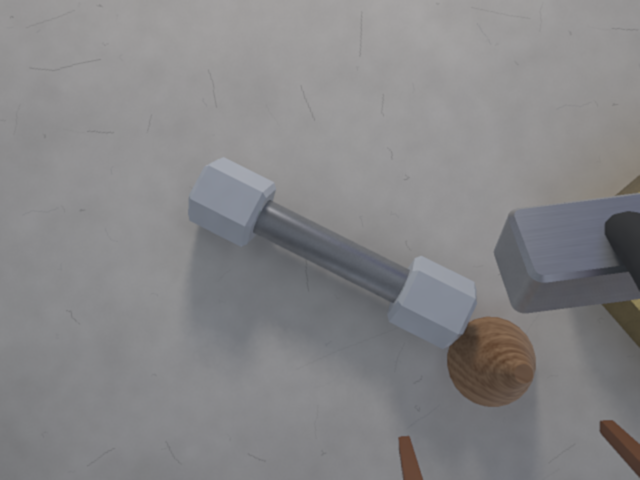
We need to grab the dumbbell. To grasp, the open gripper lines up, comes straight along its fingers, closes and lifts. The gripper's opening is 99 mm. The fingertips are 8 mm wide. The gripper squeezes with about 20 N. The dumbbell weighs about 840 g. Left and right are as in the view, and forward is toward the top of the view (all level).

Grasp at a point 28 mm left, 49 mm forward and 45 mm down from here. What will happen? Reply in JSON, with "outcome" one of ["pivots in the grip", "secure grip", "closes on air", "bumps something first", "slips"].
{"outcome": "slips"}
